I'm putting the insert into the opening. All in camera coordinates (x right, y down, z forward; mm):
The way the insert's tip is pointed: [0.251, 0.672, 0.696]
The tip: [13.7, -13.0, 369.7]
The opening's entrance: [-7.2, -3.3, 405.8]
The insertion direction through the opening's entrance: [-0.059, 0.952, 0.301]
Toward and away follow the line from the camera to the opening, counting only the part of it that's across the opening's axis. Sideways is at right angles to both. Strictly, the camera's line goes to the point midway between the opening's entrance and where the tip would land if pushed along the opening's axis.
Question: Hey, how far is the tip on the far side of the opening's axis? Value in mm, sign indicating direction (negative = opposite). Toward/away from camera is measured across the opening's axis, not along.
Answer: -31.0

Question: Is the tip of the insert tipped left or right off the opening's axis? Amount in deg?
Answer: 16.8° right

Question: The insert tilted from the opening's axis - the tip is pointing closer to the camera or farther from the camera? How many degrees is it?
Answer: 29.3° farther

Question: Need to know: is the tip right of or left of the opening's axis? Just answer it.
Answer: Right
